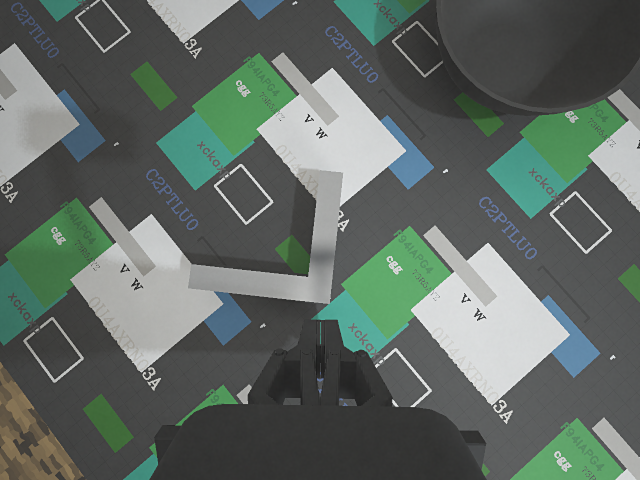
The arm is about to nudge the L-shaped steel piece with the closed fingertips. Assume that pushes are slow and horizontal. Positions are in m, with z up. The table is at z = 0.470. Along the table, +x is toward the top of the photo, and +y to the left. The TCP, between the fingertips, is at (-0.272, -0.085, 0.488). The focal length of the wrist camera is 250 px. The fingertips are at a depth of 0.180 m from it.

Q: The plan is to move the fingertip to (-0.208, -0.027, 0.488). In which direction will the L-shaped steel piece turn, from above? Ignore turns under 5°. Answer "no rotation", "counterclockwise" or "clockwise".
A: clockwise

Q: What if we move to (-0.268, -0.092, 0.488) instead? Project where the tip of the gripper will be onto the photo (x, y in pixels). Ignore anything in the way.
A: (329, 328)
